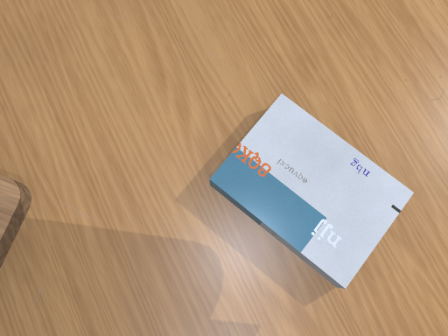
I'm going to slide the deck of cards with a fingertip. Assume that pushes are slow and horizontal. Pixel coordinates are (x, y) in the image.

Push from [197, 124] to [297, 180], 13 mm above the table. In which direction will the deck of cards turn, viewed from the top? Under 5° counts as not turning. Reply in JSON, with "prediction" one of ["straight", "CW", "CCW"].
{"prediction": "straight"}
